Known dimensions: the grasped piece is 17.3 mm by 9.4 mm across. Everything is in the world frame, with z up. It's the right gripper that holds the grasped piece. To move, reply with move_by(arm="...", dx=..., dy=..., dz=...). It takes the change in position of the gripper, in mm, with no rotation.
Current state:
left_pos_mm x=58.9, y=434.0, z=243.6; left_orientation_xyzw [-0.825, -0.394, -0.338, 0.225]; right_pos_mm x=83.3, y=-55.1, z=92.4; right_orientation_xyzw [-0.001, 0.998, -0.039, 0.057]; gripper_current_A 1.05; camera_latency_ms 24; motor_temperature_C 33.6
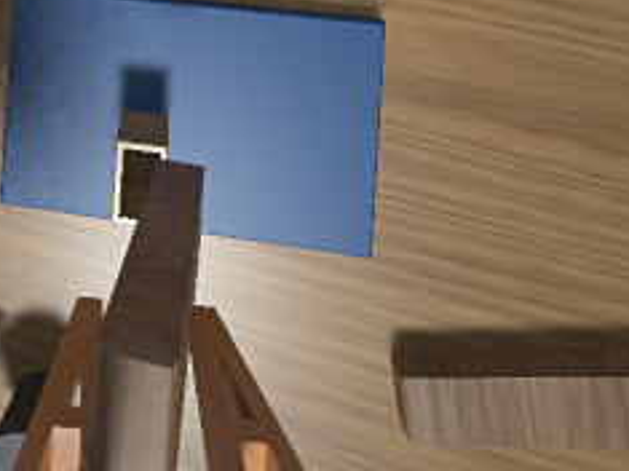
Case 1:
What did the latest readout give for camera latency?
24 ms
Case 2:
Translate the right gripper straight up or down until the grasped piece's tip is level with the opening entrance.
move_by(arm="right", dx=0.0, dy=0.0, dz=-29.4)
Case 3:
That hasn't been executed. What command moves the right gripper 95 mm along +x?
move_by(arm="right", dx=95.0, dy=0.0, dz=0.0)
